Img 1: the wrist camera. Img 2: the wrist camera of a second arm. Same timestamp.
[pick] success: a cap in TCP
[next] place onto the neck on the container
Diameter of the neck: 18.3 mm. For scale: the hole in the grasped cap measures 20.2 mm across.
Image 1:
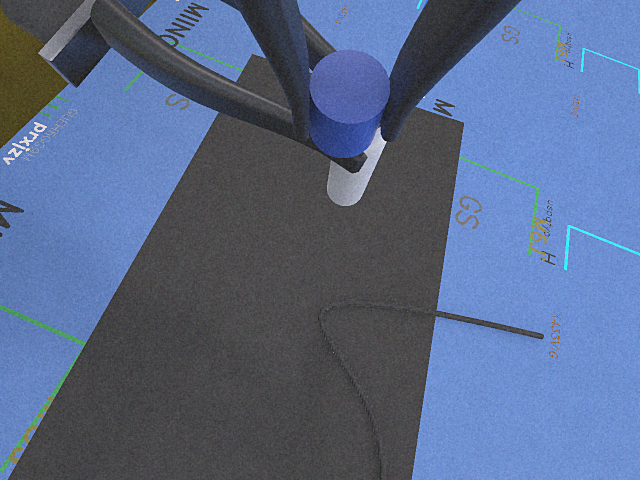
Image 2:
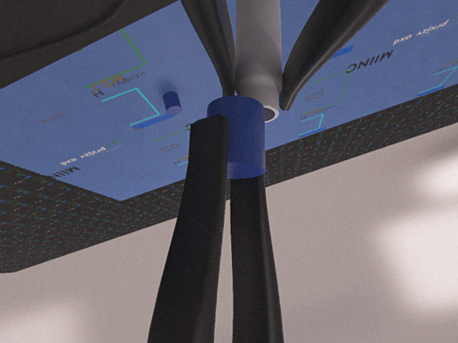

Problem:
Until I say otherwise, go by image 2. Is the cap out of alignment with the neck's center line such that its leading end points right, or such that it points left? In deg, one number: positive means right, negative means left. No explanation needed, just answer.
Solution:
0.0
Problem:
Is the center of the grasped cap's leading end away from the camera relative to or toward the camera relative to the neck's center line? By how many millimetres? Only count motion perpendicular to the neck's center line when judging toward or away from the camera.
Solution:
5.4 mm toward
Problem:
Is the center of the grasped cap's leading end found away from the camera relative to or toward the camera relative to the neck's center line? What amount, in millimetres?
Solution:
5.4 mm toward
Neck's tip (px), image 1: [367, 112]
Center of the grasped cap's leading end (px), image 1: [342, 127]
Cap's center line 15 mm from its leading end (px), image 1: [346, 107]
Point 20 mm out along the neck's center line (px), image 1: [376, 82]
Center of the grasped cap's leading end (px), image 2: [235, 109]
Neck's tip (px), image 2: [258, 115]
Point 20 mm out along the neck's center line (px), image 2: [258, 156]
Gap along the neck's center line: 0.1 mm
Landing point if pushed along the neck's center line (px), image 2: [235, 109]
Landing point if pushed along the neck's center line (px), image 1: [342, 127]
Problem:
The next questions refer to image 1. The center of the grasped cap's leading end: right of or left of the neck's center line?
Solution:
Left
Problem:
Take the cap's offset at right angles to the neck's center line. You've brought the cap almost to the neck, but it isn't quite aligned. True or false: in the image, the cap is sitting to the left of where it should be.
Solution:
True
